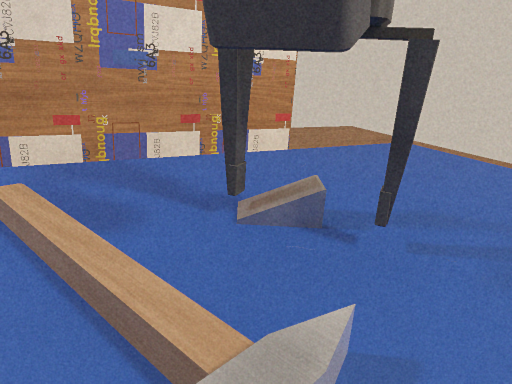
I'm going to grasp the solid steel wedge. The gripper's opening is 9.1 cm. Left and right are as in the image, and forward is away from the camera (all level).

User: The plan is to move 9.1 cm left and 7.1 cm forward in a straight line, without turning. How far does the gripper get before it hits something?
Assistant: About 3.6 cm
